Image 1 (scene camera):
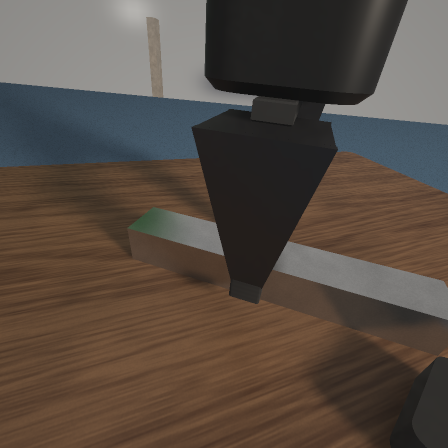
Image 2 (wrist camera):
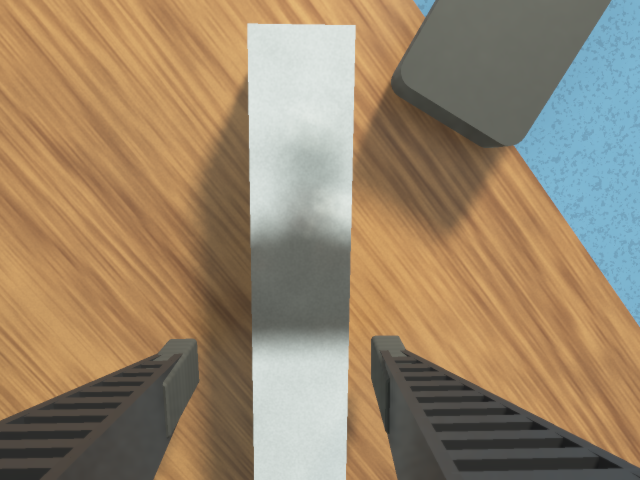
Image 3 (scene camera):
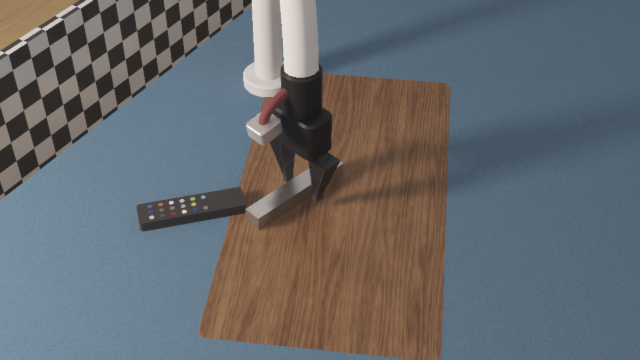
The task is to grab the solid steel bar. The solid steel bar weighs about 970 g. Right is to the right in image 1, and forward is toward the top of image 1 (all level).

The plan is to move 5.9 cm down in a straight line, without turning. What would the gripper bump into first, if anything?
The table
